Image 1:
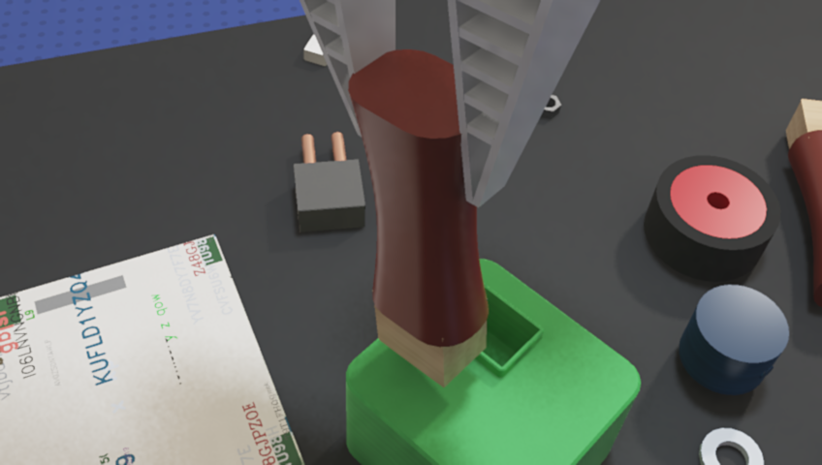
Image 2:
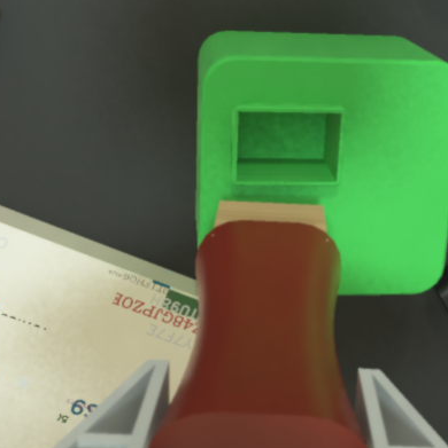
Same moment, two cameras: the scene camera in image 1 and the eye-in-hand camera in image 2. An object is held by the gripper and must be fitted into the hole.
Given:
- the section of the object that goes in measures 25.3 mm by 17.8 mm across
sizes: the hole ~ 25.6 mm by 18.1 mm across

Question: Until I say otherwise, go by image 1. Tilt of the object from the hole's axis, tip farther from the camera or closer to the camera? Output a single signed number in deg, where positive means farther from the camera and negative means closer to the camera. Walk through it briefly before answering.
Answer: Tip at (431, 345)
50 mm back along its center line: (426, 225)
If it were straight, that would be at (445, 238)
The difference has a component of 10.8 px farther from the camera
At about 3.19 px/mm, that's 10.8 / 3.19 = 3.4 mm
Its tail end leans asin(3.4 / 50) = 4° that way, so its tip points closer to the camera
=> -4
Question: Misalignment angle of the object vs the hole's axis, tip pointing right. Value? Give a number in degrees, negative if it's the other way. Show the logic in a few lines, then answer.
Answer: Tip at (431, 345)
50 mm back along its center line: (426, 225)
If it were straight, that would be at (445, 238)
The difference has a component of 21.5 px left
At about 4.07 px/mm, that's 21.5 / 4.07 = 5.3 mm
Its tail end leans asin(5.3 / 50) = 6° that way, so its tip points right
=> 6
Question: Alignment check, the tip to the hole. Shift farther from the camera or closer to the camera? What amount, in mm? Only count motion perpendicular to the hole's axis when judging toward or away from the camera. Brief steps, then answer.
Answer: Image 1: tip at (431, 345), hole at (488, 322)
Image 2: tip at (270, 234), hole at (288, 147)
Let g be the gap along the axis, d the offset away from image 1's camera, and s the offset to the right in image 1
s ≈ -15.1 mm
In image 1 it looks -9.9 mm out along the axis: 0.55 g + 0.83 d + 0.04 s = -9.9
In image 2 it looks 17.9 mm out along the axis: 0.31 g - 0.94 d - 0.11 s = 17.9
Solving: g = 6.1 mm, d = -15.3 mm
=> 15.3 mm farther
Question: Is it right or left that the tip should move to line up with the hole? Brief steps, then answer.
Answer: Tip at (431, 345), hole at (488, 322)
Gap along the axis ≈ 6.0 mm
Pushed straight in, it lands at (430, 356)
Its miss has a component of 51.2 px left
Scale that way ≈ 3.4 px/mm
Offset = 51.2 / 3.4 = 15.1 mm
=> right
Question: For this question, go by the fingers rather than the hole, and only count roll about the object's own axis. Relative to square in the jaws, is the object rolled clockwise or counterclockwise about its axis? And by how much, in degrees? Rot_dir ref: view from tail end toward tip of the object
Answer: 0 degrees
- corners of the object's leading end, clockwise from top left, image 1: (381, 341), (421, 306), (483, 350), (443, 387)
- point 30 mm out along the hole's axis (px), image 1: (500, 262)
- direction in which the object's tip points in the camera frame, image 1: [0.04, 0.68, 0.73]
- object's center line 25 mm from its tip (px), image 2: (268, 278)
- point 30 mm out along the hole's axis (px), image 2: (306, 187)
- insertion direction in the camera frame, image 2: [-0.12, -0.31, 0.94]
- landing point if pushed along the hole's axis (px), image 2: (267, 225)
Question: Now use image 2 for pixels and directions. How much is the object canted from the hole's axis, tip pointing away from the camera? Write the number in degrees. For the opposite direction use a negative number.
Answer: 3
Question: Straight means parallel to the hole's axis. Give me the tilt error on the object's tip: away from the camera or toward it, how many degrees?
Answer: Away from the camera, 3°
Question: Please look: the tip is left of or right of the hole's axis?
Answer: left
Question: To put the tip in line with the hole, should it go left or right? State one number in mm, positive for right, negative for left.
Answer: 11.6
